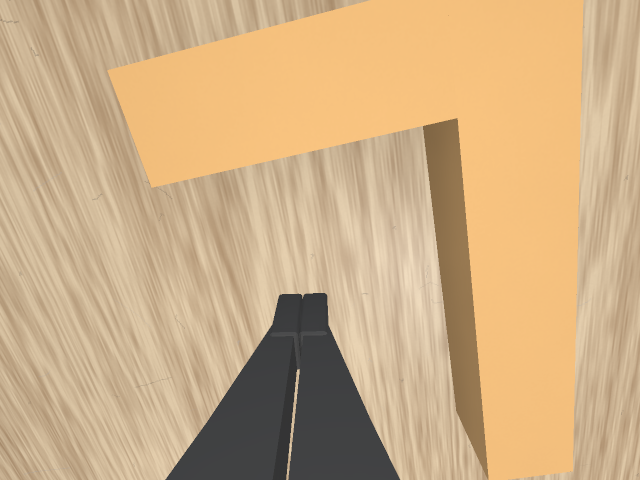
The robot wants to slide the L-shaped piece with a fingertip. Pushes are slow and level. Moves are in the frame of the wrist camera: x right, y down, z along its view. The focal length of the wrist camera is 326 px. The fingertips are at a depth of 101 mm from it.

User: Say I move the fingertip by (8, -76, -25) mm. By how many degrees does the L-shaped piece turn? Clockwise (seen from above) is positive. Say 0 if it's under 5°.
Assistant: 21
